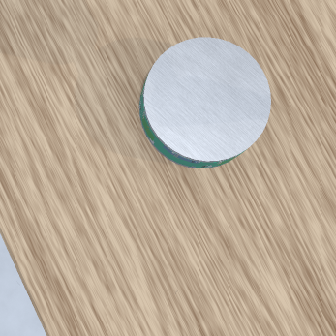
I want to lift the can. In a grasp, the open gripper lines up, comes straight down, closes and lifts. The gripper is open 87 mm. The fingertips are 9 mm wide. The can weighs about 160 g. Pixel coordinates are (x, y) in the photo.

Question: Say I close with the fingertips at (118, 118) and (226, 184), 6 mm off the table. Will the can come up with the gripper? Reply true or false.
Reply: false
